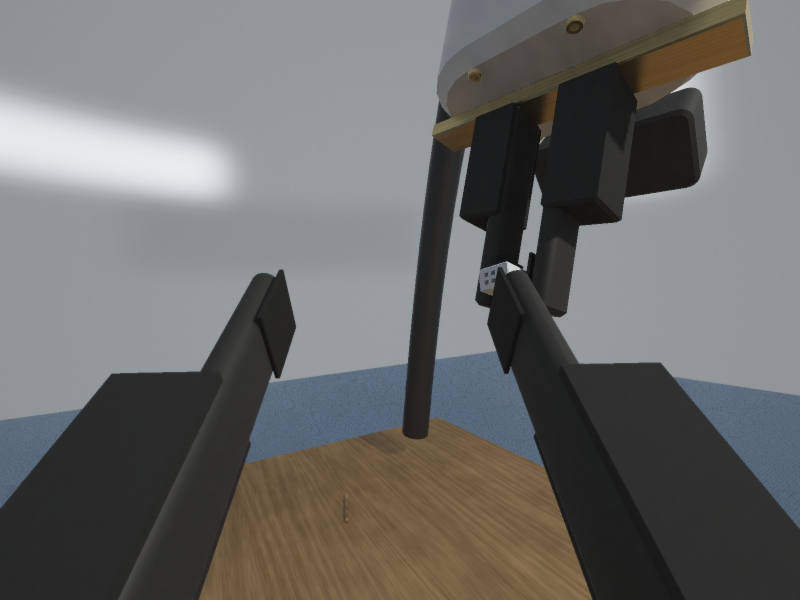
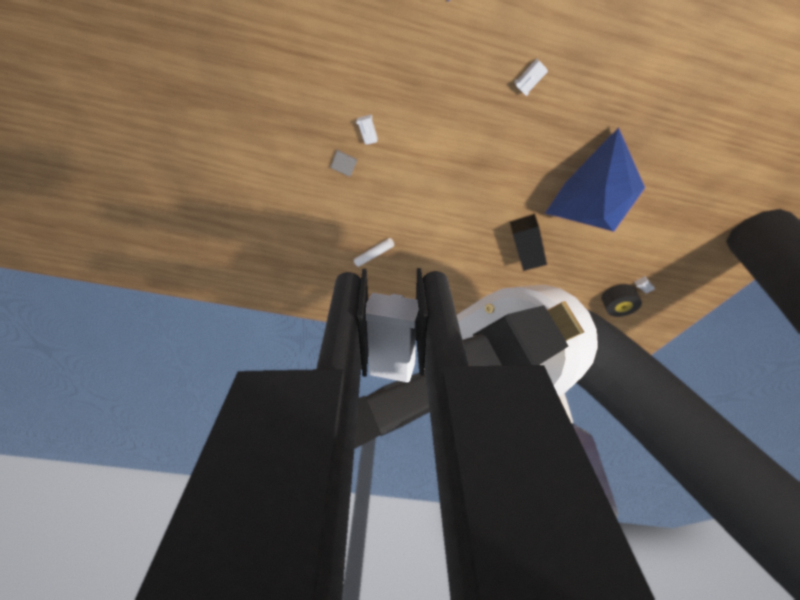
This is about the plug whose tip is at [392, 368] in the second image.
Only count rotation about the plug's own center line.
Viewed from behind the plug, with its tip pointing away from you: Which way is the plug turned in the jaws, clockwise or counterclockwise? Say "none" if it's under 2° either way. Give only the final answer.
clockwise
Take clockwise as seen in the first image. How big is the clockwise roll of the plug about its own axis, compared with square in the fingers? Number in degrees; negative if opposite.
-15
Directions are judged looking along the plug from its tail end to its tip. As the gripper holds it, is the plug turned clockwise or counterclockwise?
clockwise
